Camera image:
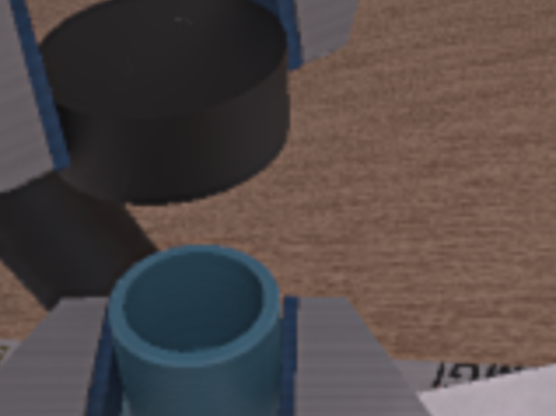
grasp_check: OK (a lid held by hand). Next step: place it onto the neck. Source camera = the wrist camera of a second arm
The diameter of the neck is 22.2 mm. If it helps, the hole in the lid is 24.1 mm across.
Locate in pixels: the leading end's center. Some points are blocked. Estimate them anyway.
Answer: [168, 130]
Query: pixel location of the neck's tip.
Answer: [193, 299]
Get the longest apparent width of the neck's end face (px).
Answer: 166
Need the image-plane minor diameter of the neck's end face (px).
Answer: 116
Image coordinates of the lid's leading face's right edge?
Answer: [288, 116]
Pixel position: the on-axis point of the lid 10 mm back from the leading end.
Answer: [160, 58]
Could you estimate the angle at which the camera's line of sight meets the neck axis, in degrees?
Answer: 45.5
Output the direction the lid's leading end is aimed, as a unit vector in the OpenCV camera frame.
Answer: [0.00, 0.66, 0.75]
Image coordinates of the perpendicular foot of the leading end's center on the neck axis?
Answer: [176, 159]
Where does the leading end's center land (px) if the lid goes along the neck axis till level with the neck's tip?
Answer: [186, 269]
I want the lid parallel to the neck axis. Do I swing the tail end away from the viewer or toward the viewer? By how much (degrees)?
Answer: 0.3° toward
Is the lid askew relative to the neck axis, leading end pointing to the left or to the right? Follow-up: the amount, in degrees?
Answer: 0.2° right
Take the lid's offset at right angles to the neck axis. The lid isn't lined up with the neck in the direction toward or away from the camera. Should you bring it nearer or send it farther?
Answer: Nearer
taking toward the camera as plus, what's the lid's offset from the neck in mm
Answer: -5.8 mm
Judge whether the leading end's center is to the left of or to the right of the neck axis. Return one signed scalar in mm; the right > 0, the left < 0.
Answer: -0.5
